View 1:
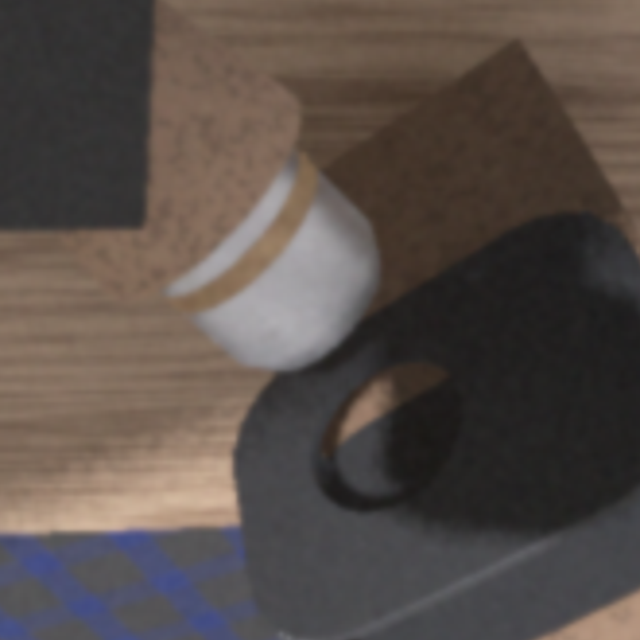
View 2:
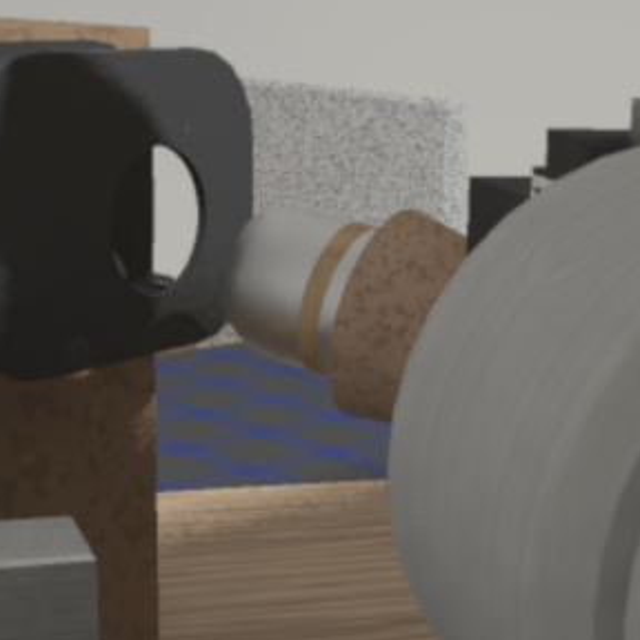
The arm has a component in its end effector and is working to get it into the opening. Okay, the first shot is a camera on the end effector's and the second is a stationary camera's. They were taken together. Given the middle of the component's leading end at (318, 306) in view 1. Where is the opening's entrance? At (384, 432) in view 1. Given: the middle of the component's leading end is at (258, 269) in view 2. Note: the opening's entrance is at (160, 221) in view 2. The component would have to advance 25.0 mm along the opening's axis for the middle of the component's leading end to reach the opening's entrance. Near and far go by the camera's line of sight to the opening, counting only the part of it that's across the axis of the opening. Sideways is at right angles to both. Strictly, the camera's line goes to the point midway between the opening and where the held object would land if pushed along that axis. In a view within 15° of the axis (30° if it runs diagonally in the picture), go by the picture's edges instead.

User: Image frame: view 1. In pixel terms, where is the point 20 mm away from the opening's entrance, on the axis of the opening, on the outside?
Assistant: (316, 367)

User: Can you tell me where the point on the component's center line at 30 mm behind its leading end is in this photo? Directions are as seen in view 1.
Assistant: (168, 165)

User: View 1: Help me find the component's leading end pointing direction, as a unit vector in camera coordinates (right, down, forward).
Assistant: [0.73, 0.62, 0.29]

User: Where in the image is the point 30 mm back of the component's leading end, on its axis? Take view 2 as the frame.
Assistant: (412, 323)

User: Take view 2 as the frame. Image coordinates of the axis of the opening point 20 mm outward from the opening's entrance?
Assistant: (251, 233)

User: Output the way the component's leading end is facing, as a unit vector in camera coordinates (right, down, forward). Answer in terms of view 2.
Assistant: [-0.89, -0.34, 0.30]

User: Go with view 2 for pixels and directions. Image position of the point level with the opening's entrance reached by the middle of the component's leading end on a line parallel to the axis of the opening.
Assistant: (143, 253)

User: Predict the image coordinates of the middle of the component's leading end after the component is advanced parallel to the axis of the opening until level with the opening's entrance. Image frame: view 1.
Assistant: (403, 392)

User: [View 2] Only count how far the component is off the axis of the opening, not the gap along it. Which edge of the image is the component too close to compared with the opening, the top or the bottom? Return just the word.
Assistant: bottom

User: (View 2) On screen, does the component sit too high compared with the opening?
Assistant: No

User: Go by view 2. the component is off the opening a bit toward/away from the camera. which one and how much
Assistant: toward, 3.7 mm

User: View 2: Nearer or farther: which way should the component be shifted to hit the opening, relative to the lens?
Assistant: Farther

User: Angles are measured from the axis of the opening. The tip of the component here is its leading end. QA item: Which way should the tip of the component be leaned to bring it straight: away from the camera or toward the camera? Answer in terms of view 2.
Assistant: The tip should be leaned 8° away from the camera.

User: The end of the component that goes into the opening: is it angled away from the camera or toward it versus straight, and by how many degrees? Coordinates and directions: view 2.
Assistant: Toward the camera, 8°

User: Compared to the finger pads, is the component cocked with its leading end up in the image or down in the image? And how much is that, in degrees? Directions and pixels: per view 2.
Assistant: up, 12°
